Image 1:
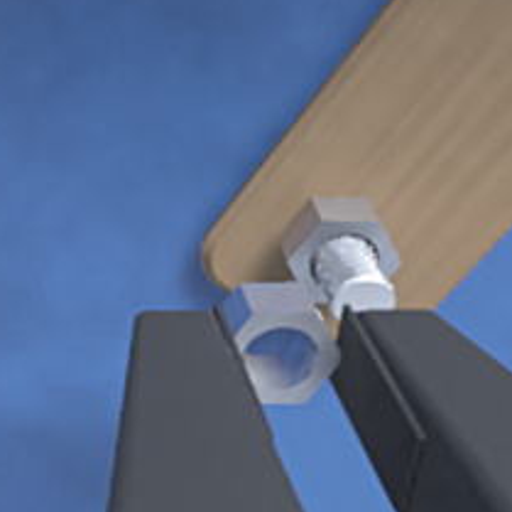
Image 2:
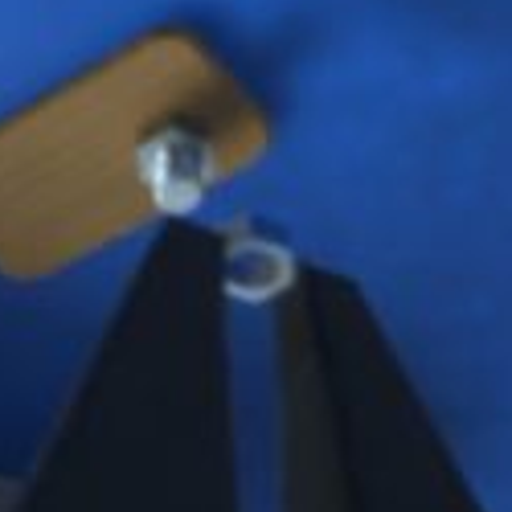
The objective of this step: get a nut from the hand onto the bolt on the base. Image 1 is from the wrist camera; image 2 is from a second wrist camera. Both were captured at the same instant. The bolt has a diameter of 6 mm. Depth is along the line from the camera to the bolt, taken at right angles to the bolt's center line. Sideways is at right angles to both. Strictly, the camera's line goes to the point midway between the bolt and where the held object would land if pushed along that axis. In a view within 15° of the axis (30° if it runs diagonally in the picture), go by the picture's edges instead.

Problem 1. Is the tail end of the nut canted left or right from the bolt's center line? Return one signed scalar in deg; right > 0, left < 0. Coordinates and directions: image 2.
-3
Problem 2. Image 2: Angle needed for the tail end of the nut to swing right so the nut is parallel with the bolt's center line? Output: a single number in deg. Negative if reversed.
3
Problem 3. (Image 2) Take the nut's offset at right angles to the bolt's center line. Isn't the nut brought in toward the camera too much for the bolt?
No
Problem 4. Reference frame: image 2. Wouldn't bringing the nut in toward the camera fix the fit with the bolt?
Yes
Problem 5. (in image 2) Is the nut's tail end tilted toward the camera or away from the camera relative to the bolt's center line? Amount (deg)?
toward, 1 degree
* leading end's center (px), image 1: (264, 325)
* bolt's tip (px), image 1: (363, 303)
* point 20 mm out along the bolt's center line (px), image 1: (432, 448)
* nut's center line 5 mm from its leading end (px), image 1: (279, 358)
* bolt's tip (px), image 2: (178, 196)
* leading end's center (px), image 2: (251, 243)
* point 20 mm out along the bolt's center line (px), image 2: (184, 305)
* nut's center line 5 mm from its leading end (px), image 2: (252, 269)
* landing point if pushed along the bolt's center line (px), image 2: (248, 221)
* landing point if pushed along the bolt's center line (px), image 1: (254, 297)
